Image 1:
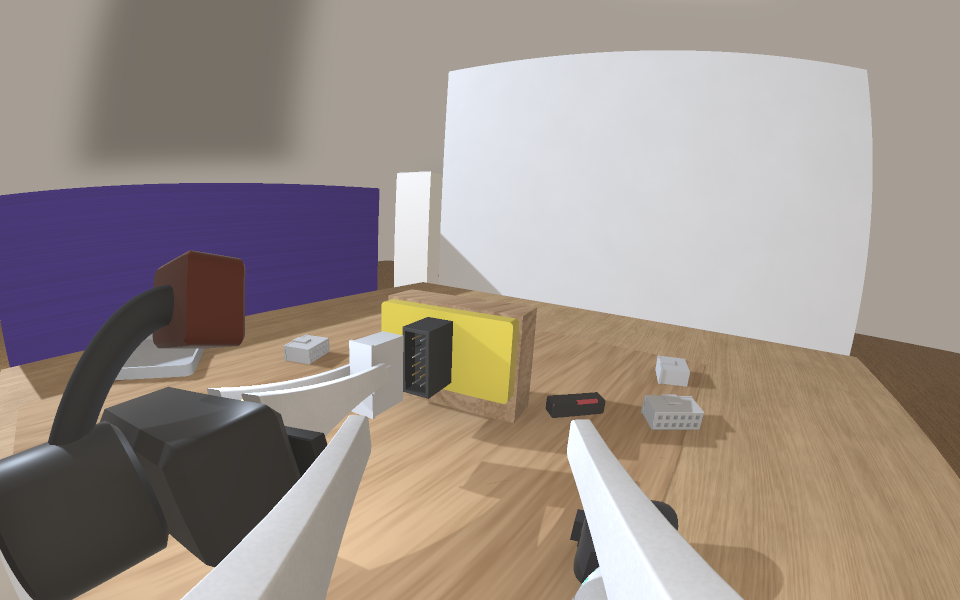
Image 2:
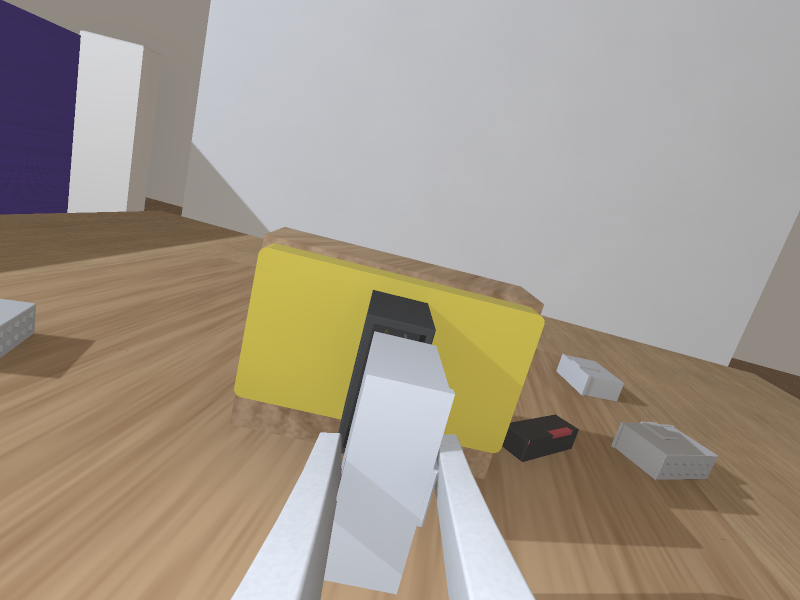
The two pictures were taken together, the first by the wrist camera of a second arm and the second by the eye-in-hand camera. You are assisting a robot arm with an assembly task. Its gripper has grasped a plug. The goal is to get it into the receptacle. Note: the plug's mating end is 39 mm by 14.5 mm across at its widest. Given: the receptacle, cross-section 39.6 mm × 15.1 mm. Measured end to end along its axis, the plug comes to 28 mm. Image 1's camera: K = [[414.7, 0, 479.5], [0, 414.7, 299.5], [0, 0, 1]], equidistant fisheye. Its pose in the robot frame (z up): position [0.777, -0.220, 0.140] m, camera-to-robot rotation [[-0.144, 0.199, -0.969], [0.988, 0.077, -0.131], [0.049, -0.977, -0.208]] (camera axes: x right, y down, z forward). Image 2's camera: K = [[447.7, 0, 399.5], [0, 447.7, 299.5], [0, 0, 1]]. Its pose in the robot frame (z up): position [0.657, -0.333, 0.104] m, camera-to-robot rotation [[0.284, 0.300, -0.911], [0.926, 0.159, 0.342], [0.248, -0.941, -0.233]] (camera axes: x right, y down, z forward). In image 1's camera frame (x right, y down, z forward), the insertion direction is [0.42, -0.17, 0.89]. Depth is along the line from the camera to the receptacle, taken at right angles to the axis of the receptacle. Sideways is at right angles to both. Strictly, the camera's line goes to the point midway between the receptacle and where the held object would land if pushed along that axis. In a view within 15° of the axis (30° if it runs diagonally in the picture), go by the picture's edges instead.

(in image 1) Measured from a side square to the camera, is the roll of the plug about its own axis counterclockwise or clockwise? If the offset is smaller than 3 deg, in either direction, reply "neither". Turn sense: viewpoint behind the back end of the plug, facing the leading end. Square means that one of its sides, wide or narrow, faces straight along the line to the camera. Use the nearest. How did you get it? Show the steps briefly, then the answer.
Across its leading end, its midline runs from [393, 333] to [393, 397]
Square to the camera, that would run from [379, 334] to [407, 397]
So it's rolled about 31° clockwise
Answer: Clockwise
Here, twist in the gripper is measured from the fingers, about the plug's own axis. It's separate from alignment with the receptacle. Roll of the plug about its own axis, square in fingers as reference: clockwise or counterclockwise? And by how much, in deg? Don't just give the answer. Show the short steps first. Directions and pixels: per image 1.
Across its leading end, its midline runs from [393, 333] to [393, 397]
Square in the fingers, that would run from [387, 332] to [399, 398]
So it's rolled about 13° clockwise
Answer: Clockwise, 13 deg
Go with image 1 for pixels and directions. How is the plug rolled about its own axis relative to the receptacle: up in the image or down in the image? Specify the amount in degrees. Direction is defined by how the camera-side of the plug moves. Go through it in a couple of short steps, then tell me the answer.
Across its leading end, its midline runs from [393, 333] to [393, 397]
Matched to the receptacle, that would run from [393, 333] to [393, 397]
So it's rolled about 0°
Answer: 0 deg
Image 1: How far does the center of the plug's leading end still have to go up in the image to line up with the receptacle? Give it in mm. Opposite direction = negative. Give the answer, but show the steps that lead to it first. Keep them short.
Leading end at [393, 366], receptacle at [415, 363]
Gap along the axis ≈ 22.7 mm
Pushed straight in, it lands at [414, 355]
Its miss has a component of 7.6 px up in the image
Scale that way ≈ 1.62 px/mm
Offset = 7.6 / 1.62 = 4.7 mm
Answer: -4.7
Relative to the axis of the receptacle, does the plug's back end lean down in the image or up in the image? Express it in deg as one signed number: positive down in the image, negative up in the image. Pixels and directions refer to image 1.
-2
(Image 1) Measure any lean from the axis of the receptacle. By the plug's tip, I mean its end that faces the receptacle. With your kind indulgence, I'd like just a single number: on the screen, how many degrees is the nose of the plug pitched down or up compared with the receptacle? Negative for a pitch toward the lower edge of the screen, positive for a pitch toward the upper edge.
-2°
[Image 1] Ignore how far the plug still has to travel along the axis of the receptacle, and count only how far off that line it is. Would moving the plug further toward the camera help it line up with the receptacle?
No
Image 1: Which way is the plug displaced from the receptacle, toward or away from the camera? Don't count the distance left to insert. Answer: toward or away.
toward
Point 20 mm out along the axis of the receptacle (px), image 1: [396, 373]
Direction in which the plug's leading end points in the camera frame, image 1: [0.42, -0.13, 0.90]
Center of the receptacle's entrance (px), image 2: [383, 393]
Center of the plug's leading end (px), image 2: [385, 415]
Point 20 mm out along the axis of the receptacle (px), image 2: [381, 429]
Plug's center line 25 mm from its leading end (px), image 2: [383, 478]
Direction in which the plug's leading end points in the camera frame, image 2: [-0.01, -0.21, 0.98]
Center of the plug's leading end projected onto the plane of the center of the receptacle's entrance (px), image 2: [386, 375]
